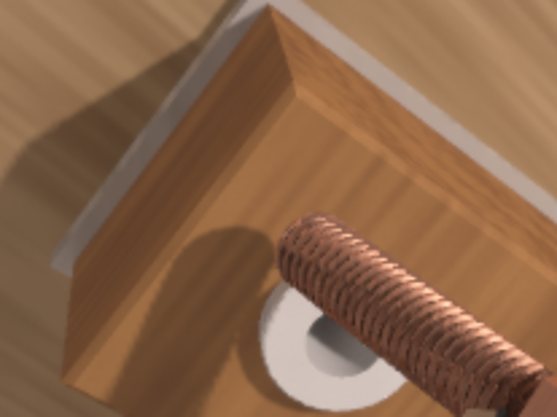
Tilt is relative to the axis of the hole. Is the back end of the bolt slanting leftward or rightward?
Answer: It slants rightward.

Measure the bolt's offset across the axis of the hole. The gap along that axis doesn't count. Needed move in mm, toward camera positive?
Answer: -21.1 mm

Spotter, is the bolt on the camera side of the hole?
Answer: Yes

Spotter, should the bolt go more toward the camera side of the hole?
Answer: No

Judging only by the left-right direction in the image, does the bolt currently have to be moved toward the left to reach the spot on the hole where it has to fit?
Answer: No

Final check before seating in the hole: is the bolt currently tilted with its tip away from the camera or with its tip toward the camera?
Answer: It is tilted with its tip 12° toward the camera.

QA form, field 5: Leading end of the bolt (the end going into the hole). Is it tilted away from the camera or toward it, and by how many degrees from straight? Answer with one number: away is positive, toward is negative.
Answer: -12°

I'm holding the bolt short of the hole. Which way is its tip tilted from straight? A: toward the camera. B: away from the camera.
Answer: A
